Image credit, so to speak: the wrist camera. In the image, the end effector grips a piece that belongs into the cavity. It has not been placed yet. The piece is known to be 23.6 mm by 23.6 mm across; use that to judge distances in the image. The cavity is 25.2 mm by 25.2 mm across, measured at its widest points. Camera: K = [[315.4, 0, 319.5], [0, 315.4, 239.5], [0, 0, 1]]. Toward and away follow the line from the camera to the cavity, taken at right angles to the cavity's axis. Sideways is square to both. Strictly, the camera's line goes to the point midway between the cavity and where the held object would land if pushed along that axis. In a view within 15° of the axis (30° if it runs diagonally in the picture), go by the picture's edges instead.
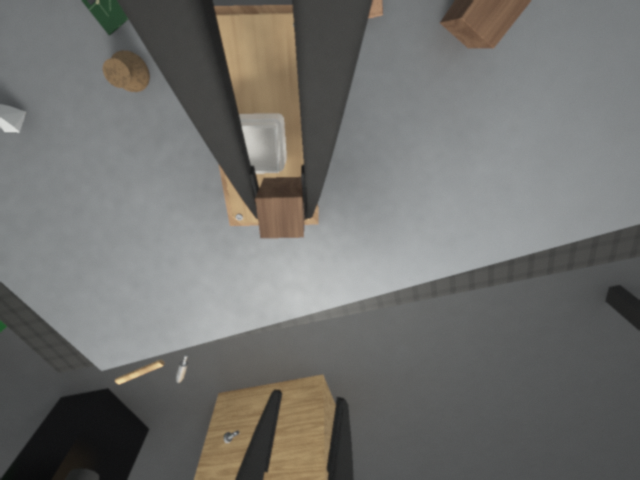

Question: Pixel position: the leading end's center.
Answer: (285, 195)
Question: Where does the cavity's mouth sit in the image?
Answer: (254, 150)
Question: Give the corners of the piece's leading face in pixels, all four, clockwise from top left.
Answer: (263, 177), (303, 176), (305, 212), (267, 213)
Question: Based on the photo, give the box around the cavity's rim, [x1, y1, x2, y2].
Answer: [229, 128, 277, 171]
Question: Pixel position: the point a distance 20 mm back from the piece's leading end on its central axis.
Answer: (282, 208)
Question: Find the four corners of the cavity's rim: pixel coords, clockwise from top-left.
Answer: (229, 128), (273, 128), (277, 170), (236, 171)
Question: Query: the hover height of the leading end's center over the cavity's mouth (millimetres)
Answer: 8.0
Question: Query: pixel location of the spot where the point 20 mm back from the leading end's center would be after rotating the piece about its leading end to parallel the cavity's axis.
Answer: (281, 209)
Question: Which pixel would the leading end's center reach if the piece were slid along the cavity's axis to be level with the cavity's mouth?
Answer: (286, 190)
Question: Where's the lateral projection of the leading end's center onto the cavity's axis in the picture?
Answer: (251, 154)
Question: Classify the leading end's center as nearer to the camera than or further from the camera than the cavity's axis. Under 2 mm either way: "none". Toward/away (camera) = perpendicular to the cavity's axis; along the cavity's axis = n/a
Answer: further
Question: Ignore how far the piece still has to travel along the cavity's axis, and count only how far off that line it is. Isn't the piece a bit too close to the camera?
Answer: No
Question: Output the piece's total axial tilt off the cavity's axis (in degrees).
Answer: 1.6
